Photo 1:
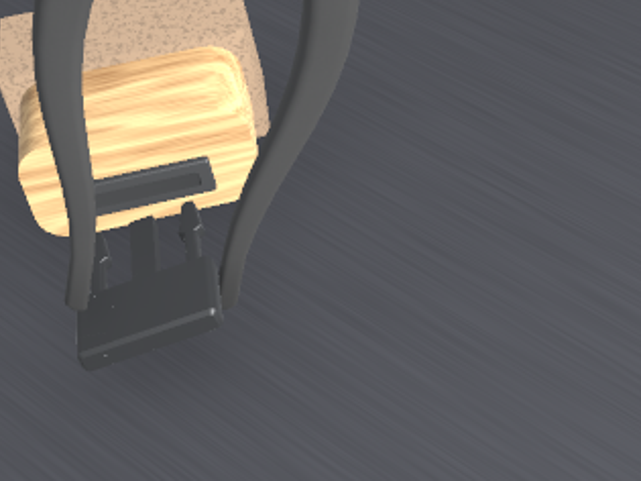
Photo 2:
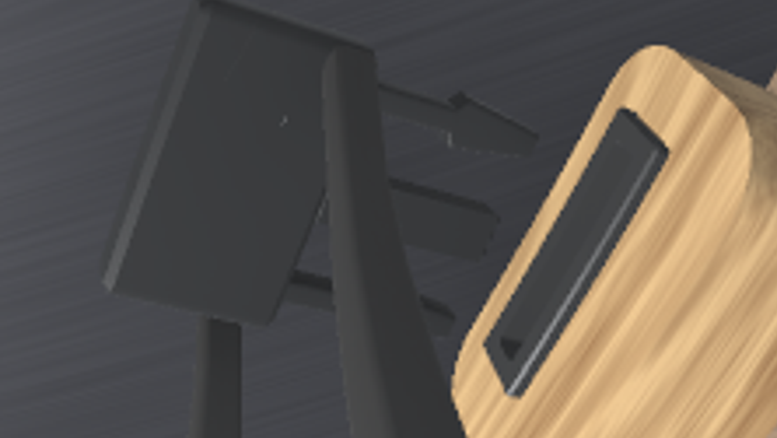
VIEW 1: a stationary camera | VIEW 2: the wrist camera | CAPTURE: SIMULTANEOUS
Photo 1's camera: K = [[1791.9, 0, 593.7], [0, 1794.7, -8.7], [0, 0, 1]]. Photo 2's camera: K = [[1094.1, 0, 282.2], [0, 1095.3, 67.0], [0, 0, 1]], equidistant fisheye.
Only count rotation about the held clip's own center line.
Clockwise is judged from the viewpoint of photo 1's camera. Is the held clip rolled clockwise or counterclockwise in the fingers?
Counterclockwise

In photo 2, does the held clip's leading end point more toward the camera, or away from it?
Away
